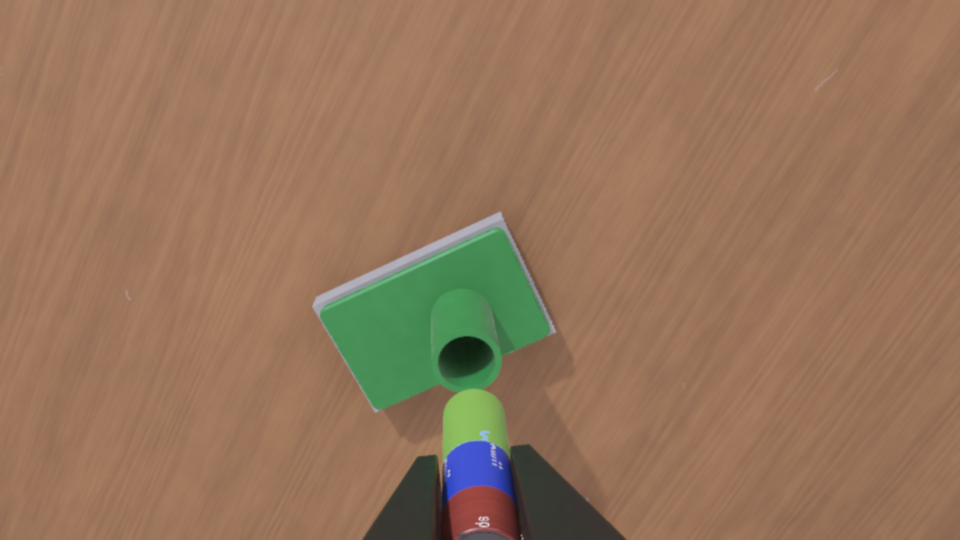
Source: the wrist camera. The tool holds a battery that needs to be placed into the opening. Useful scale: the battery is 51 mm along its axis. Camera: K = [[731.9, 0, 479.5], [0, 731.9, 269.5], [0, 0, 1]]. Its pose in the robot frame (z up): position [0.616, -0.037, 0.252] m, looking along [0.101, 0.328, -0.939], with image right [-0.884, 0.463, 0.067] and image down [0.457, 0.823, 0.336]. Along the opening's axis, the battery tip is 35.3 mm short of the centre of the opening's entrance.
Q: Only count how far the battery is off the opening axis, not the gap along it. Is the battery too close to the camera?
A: Yes.
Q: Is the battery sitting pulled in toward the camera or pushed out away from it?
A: Pulled in toward the camera, 4 mm.
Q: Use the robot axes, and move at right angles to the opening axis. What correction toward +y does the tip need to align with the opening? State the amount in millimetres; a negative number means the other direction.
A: 4
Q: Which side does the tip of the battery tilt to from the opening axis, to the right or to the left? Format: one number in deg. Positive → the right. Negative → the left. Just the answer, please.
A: 1
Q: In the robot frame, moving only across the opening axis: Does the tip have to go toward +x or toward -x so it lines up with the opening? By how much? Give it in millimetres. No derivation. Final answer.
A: +x, 2 mm
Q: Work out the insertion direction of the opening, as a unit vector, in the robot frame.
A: [0.00, 0.00, -1.00]
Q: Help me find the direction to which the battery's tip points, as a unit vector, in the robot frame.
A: [-0.01, 0.04, -1.00]
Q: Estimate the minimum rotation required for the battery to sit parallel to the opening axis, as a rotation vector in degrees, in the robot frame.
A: [-2, -1, 0]
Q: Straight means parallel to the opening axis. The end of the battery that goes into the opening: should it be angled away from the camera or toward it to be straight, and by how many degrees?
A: Toward the camera, 2°
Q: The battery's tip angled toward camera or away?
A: away
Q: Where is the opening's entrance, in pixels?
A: (466, 362)
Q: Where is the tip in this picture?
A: (473, 415)
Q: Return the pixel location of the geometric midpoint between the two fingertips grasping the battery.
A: (475, 472)
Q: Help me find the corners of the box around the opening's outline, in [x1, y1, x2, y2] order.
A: [437, 336, 495, 387]
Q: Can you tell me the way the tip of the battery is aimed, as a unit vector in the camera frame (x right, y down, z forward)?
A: [-0.04, -0.31, 0.95]
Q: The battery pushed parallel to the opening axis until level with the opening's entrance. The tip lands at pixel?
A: (466, 349)
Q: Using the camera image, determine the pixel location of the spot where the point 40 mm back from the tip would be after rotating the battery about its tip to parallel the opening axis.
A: (486, 530)
